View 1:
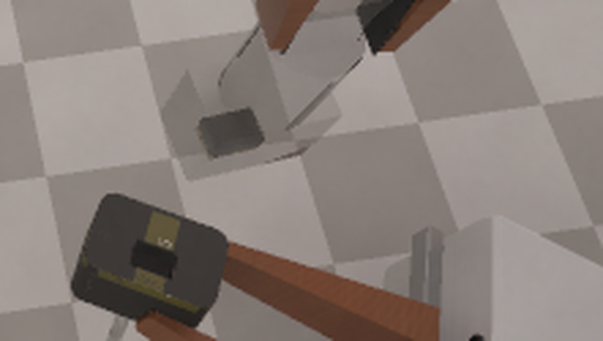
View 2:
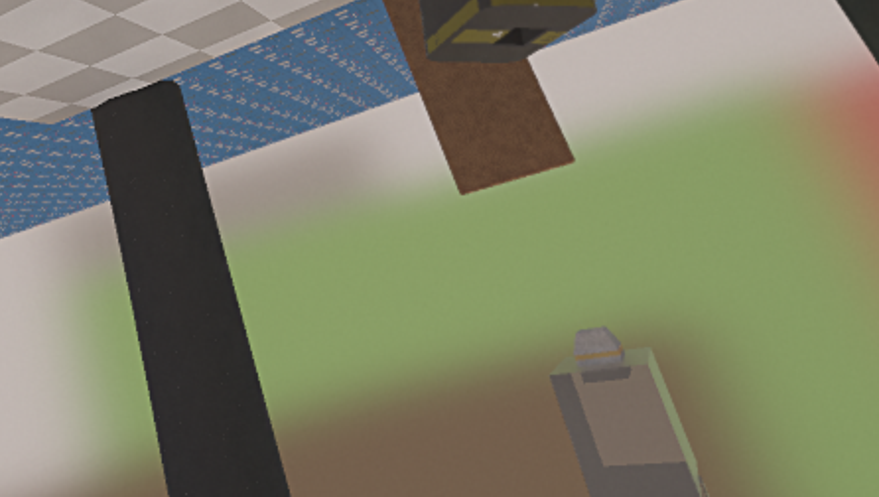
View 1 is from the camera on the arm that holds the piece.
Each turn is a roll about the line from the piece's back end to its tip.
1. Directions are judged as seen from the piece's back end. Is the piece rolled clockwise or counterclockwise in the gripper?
Counterclockwise
